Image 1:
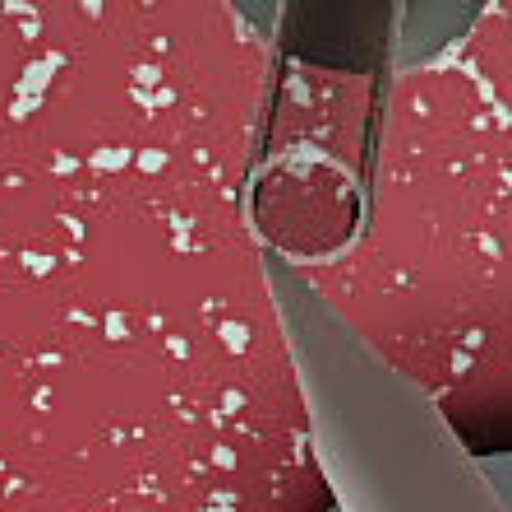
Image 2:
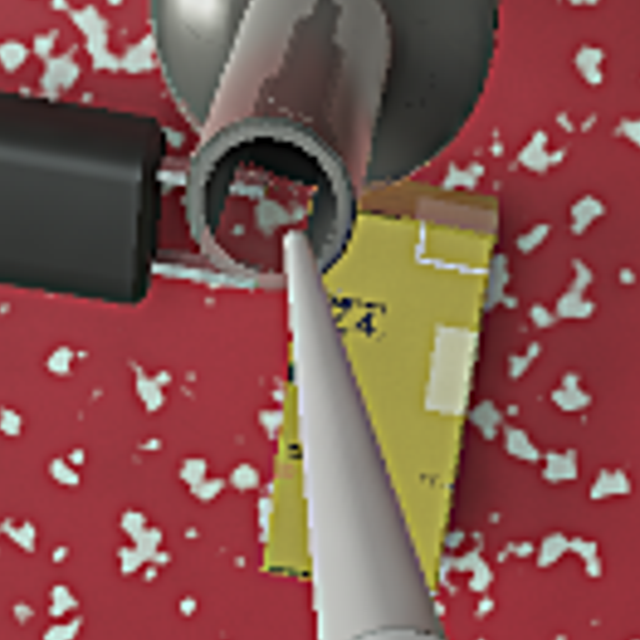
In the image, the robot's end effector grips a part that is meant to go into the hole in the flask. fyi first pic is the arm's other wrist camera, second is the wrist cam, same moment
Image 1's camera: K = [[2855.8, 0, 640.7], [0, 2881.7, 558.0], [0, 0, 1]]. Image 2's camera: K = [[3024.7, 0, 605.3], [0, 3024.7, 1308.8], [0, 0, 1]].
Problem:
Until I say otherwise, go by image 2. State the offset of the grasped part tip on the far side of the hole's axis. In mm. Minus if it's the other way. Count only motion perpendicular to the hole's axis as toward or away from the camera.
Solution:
-2.4

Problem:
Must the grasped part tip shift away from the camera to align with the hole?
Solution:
yes

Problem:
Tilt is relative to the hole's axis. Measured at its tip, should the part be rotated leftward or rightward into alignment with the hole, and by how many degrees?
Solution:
Rightward, 16°

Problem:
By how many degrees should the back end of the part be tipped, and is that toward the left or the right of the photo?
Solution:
16°, toward the left.

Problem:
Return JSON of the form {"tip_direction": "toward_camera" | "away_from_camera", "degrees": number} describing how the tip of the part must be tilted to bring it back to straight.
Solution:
{"tip_direction": "away_from_camera", "degrees": 15}

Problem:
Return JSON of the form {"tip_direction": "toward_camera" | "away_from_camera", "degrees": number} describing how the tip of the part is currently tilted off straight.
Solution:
{"tip_direction": "toward_camera", "degrees": 15}

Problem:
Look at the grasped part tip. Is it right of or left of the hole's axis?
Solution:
right

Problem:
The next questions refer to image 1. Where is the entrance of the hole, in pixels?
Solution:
(305, 208)

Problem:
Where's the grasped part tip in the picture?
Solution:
(267, 254)

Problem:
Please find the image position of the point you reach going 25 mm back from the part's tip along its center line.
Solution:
(323, 346)

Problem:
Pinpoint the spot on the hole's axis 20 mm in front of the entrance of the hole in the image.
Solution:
(283, 328)

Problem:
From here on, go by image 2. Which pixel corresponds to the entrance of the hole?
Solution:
(269, 206)

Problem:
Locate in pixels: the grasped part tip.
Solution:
(296, 241)

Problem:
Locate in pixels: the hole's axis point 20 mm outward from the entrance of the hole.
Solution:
(243, 298)

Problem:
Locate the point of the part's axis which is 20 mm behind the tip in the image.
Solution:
(336, 428)

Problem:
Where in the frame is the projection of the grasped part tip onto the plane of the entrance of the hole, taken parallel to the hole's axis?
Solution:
(310, 185)

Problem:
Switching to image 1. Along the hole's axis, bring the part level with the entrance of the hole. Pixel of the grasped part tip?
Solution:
(281, 180)

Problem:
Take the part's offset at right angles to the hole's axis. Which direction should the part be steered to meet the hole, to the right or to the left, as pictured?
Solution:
It should be steered to the right.

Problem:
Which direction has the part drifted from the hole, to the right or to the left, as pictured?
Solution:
It has drifted to the left.
